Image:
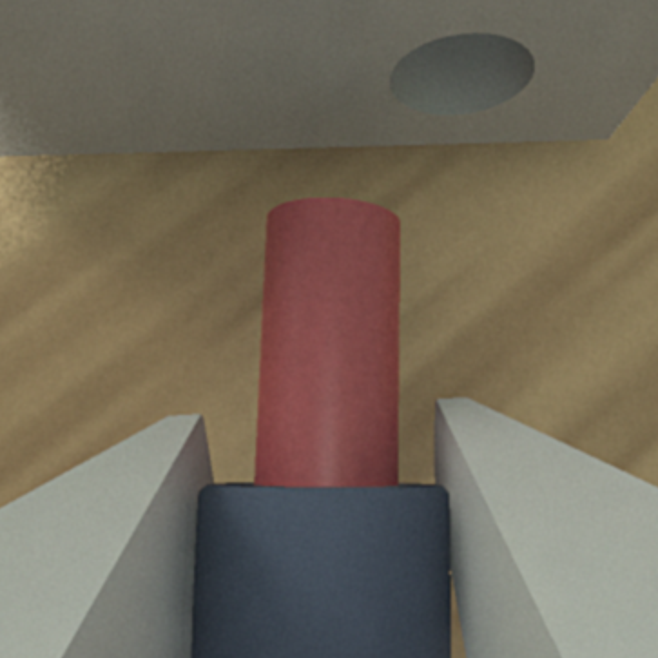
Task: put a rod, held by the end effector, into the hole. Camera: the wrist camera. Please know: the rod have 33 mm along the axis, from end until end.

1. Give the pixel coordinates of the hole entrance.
(461, 78)
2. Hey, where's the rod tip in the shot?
(334, 223)
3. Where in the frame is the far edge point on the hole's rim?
(457, 114)
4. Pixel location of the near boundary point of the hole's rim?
(466, 33)
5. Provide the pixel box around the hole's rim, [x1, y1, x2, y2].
[389, 33, 534, 114]
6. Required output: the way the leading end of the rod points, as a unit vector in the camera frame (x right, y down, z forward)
[0.01, -0.98, 0.18]
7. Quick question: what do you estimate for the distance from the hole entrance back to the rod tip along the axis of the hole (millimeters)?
9 mm
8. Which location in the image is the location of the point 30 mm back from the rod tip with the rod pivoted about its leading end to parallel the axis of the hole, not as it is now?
(357, 647)
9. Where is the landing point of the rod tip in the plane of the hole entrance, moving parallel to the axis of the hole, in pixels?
(327, 106)
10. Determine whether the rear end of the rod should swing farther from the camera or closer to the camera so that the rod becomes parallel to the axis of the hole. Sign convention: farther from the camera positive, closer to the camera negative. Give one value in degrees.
0
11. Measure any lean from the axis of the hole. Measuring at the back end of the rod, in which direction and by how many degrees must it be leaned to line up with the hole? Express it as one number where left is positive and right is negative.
-4°
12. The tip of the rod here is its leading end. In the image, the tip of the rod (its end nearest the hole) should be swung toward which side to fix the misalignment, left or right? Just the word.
left
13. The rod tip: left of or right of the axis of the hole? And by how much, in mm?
Left, 10 mm
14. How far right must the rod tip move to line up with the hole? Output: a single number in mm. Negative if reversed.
10
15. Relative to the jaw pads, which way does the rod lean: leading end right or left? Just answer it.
Right
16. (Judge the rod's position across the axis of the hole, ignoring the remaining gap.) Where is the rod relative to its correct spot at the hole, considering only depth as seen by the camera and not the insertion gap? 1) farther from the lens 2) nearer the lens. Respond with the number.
1
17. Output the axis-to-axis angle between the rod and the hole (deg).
4°
